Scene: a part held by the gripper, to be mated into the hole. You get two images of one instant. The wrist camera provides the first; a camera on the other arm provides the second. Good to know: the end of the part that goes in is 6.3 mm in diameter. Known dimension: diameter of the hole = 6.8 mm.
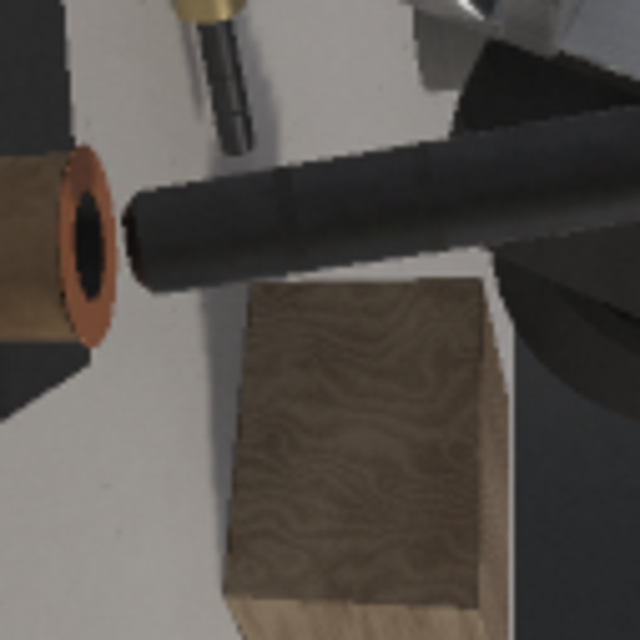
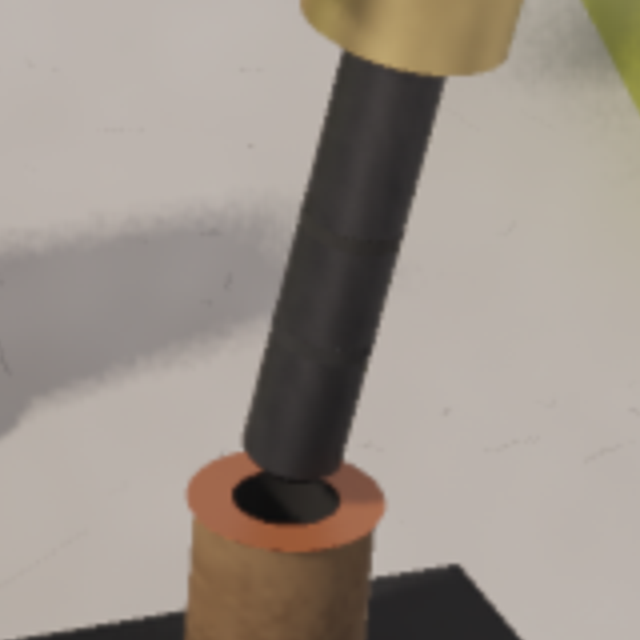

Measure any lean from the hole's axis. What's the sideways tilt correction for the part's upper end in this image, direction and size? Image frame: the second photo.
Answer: Left, 9°
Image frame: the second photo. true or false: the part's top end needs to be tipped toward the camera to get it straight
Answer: false
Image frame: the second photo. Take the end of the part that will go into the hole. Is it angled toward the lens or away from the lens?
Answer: Away from the lens
